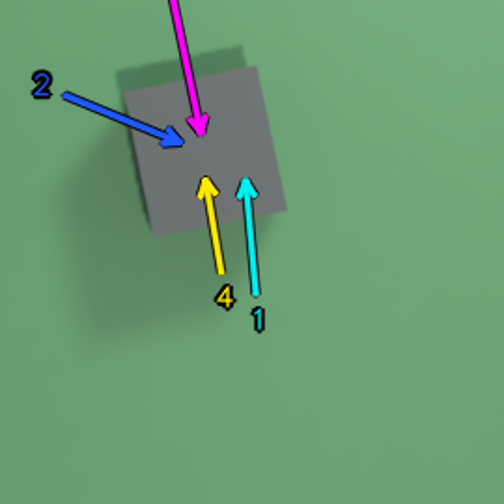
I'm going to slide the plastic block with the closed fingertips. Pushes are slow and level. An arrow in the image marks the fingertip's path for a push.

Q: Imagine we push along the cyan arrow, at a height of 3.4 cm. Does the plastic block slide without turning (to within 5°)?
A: No
